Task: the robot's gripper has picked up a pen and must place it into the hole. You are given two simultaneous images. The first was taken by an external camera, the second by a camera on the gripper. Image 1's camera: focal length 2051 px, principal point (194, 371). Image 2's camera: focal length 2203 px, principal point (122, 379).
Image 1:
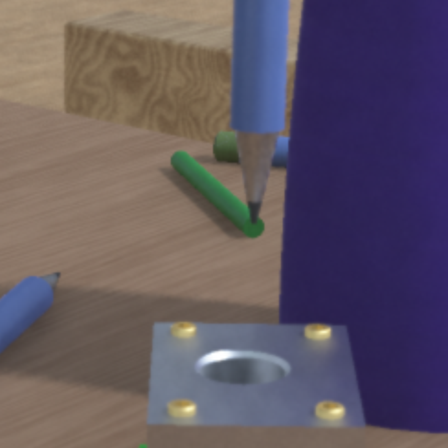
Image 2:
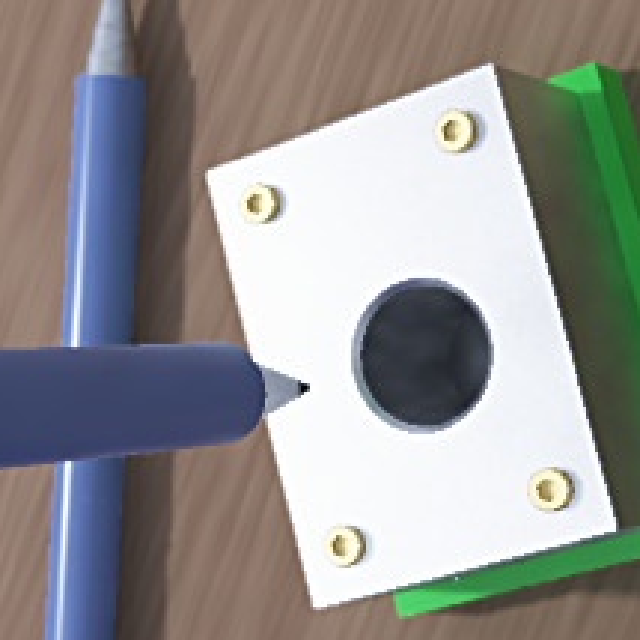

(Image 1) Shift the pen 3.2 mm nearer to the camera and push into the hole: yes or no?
No. Swing the pen's rear end 2° nearer to the camera, pivoting on its leading end. Then make that move, and slide it straight in.

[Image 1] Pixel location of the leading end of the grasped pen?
(253, 223)

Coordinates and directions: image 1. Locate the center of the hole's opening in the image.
(242, 367)

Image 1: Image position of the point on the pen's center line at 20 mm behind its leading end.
(257, 107)

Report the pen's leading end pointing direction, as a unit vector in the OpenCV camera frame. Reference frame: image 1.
[-0.02, 0.95, 0.32]

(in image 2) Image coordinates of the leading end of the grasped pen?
(306, 387)

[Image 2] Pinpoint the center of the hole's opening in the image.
(420, 355)

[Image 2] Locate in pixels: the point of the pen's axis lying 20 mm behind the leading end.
(201, 394)

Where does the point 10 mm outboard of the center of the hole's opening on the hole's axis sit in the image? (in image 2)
(379, 353)

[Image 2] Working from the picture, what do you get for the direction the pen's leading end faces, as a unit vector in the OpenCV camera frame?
[0.53, -0.03, 0.85]

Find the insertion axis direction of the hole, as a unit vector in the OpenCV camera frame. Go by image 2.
[0.53, 0.01, 0.85]

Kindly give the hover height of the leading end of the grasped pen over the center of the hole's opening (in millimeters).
24.9 mm

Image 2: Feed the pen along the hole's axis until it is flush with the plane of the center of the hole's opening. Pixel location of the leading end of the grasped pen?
(416, 388)

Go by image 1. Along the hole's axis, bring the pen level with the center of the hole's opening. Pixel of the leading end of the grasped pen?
(250, 360)
